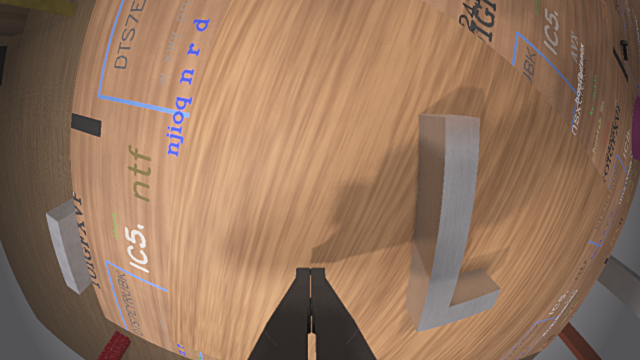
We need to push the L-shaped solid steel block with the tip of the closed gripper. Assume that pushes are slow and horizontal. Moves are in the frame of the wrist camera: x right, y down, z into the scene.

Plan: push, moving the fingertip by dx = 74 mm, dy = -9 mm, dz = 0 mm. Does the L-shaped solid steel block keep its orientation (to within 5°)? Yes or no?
Yes

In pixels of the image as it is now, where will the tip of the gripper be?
(445, 250)

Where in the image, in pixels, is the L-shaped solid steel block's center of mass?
(447, 255)
